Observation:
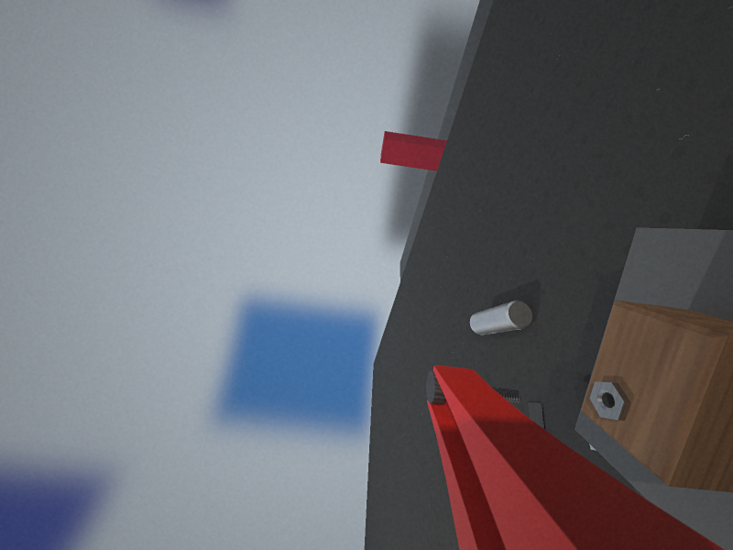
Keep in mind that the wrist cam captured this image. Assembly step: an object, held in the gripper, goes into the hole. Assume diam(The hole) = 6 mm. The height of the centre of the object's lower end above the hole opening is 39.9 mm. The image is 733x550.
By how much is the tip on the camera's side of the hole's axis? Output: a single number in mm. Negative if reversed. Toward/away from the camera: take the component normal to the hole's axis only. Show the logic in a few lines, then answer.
Tip at (517, 396), hole at (605, 399)
Gap along the axis ≈ 39.9 mm
Pushed straight in, it lands at (613, 406)
Its miss has a component of 7.2 px closer to the camera
Scale that way ≈ 2.21 px/mm
Offset = 7.2 / 2.21 = 3.3 mm
Answer: +3.3
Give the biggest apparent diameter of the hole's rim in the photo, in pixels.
17
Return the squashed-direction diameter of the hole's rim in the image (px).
12
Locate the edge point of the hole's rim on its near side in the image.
(612, 400)
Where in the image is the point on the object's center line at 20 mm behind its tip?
(468, 390)
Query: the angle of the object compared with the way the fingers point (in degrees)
90
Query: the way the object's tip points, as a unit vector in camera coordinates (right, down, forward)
[0.99, 0.13, 0.05]
